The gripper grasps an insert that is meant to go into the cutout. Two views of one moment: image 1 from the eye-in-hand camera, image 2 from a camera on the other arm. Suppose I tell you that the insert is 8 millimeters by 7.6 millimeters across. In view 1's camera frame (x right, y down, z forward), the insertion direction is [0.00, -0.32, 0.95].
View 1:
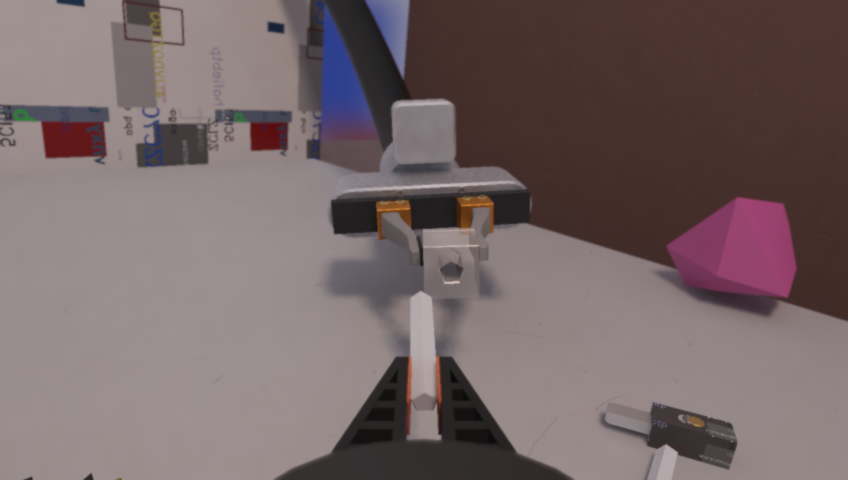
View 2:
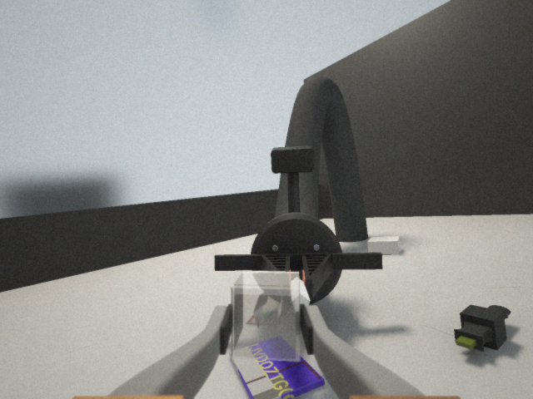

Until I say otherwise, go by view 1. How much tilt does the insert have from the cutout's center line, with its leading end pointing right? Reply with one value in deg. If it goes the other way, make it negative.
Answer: -1.0

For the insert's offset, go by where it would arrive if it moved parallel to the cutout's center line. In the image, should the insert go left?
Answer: No

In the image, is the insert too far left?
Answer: Yes

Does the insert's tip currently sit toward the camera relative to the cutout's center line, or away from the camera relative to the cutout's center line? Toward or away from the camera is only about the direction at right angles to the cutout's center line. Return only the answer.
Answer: away

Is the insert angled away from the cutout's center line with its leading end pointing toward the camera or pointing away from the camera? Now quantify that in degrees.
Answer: toward, 7.6 degrees

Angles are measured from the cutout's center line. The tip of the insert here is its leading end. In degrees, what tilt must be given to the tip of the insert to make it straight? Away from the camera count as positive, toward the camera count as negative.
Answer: +7.6°

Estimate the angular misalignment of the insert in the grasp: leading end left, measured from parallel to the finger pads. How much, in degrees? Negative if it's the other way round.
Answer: +1.4
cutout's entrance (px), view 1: (451, 272)
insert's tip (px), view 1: (421, 299)
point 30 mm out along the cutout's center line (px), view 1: (455, 306)
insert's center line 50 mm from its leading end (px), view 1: (424, 394)
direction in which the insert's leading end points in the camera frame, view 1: [-0.02, -0.44, 0.90]
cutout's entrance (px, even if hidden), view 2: (270, 299)
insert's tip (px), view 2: (301, 303)
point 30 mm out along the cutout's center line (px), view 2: (275, 278)
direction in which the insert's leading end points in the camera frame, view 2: [-0.07, -0.13, -0.99]
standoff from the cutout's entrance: 12.0 mm
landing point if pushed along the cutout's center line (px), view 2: (301, 314)
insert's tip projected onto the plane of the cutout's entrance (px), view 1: (421, 286)

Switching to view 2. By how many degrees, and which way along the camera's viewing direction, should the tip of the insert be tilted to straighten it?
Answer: 7.6° away from the camera

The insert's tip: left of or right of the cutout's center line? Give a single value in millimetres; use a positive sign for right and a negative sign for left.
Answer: +12.5

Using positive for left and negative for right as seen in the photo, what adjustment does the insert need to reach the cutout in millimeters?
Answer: +12.5 mm
